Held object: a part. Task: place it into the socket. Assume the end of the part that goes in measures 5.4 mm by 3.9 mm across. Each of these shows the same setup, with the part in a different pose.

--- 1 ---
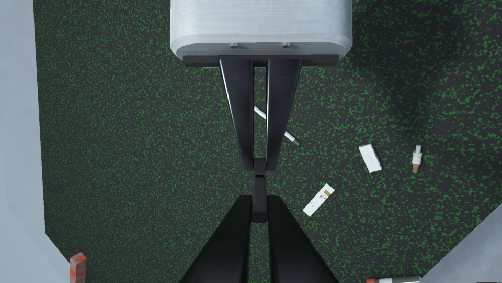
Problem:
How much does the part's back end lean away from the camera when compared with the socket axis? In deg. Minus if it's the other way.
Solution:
0.0
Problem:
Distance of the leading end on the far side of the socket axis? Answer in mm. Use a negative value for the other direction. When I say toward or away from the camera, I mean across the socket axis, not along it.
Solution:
0.0
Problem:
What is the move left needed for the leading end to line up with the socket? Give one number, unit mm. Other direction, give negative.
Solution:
0.0

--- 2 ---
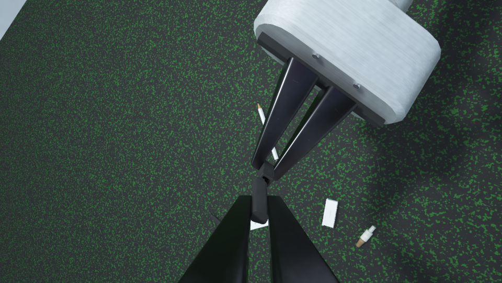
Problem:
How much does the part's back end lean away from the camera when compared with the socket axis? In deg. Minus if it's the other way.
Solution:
+1.9
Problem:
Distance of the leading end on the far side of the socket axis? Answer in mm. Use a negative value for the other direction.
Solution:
-0.9
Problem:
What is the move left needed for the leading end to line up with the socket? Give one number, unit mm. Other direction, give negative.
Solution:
-3.8

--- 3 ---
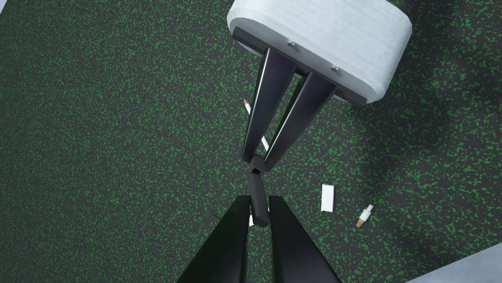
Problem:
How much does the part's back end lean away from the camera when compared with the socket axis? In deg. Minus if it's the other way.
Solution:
+8.6
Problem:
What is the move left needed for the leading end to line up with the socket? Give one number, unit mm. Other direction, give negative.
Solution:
-1.6

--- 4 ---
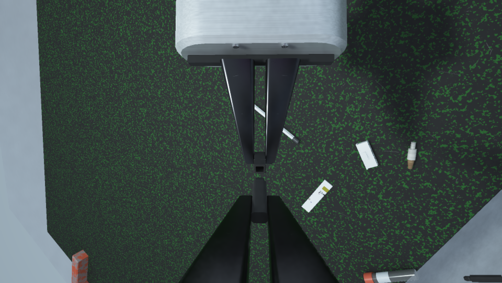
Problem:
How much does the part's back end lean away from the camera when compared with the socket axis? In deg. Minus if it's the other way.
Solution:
0.0
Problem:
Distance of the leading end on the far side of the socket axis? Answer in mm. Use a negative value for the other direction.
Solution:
0.0
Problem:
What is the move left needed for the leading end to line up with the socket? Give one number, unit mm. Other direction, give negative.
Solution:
0.0

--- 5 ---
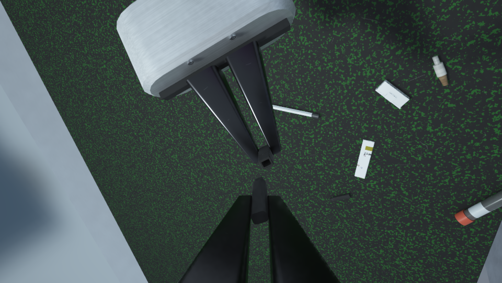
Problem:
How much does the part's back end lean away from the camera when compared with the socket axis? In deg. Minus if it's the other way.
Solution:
0.0
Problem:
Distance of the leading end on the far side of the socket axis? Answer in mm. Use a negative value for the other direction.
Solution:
+7.0
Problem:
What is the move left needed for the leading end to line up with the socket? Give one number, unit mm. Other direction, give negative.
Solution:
-4.6
